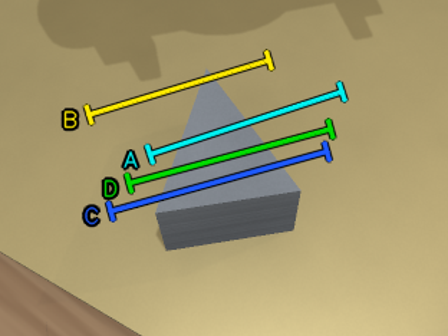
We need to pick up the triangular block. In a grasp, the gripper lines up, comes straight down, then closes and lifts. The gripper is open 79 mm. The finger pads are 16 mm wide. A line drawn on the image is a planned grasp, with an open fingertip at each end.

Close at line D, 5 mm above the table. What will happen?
It's held firmly, and lifts cleanly.
